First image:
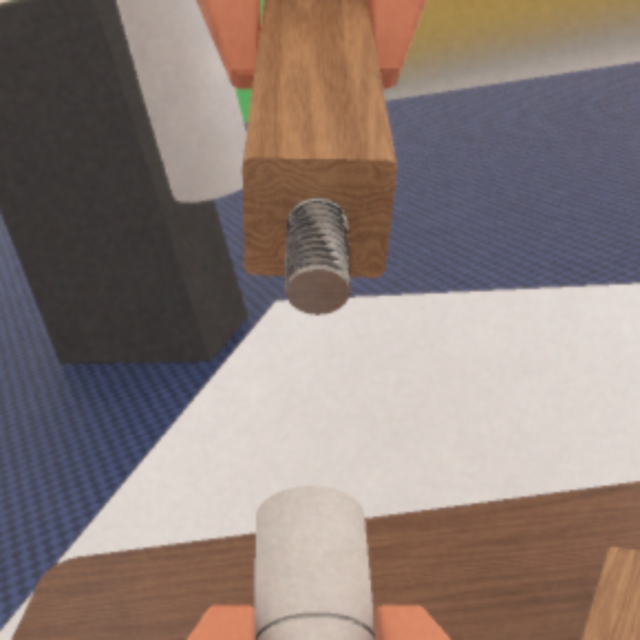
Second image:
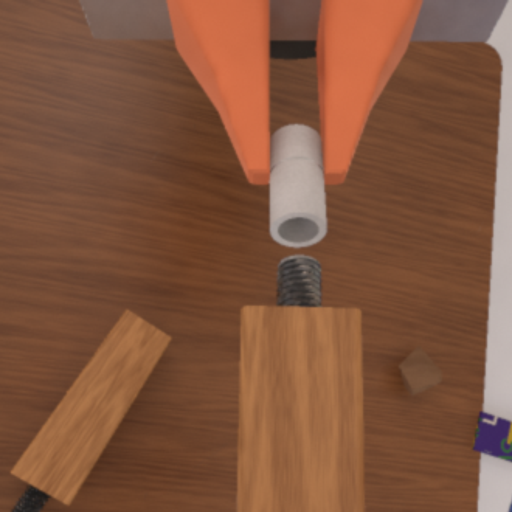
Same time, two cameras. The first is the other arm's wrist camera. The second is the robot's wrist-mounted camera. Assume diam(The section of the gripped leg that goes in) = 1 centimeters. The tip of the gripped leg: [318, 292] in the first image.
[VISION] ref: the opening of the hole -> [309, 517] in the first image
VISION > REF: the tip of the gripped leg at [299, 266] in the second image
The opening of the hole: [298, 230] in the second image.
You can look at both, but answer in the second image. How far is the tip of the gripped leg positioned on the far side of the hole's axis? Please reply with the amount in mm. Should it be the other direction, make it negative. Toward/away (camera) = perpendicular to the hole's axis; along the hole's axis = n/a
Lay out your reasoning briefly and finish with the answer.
The second image: tip at [299, 266], hole at [298, 230]
The first image: tip at [318, 292], hole at [309, 517]
Let g be the gap along the axis, d the offset away from the second image's camera, and s the offset to the right in the second image
s ≈ -0.1 mm
In the second image it looks 7.9 mm out along the axis: 0.8 g + 0.6 d = 7.9
In the first image it looks 31.8 mm out along the axis: 0.84 g - 0.54 d + 0.07 s = 31.8
Solving: g = 24.9 mm, d = -20.1 mm
Answer: -20.1

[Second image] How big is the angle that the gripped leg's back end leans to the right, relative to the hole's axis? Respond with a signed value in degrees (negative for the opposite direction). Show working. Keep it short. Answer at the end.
Tip at [299, 266]
50 mm back along its center line: [298, 489]
If it were straight, that would be at [307, 488]
The difference has a component of 8.5 px to the left
At about 5.31 px/mm, that's 8.5 / 5.31 = 1.6 mm
Its back end leans asin(1.6 / 50) = 2° that way, so its tip points to the right
Answer: -2

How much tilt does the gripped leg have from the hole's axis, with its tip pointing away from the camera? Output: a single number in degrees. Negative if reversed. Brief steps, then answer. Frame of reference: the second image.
Tip at [299, 266]
50 mm back along its center line: [298, 489]
If it were straight, that would be at [307, 488]
The difference has a component of 0.6 px further from the camera
At about 1.33 px/mm, that's 0.6 / 1.33 = 0.5 mm
Its back end leans asin(0.5 / 50) = 1° that way, so its tip points nearer to the camera
Answer: -1
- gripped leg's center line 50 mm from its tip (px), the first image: [315, 113]
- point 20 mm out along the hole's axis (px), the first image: [305, 407]
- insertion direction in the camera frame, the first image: [0.00, 0.67, -0.74]
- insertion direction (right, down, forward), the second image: [-0.02, -0.90, 0.44]
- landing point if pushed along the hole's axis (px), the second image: [296, 179]
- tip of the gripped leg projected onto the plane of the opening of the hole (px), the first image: [326, 428]
